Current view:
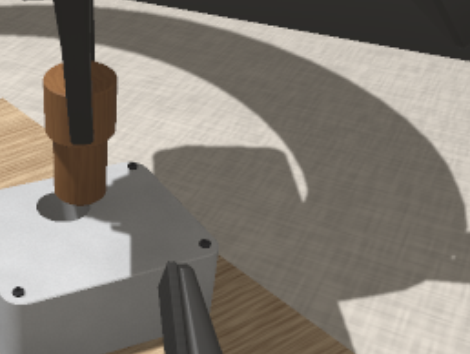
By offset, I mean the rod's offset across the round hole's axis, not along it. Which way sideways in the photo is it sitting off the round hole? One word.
right
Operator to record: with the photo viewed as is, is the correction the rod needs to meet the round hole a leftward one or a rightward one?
Leftward
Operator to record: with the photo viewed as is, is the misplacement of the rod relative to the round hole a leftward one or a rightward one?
Rightward
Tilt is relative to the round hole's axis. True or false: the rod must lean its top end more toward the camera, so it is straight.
False
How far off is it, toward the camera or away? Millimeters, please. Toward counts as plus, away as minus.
-2.2 mm
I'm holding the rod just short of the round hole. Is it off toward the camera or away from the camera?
It's off away from the camera.
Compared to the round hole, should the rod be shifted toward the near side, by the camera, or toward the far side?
Toward the near side, 2.2 mm.
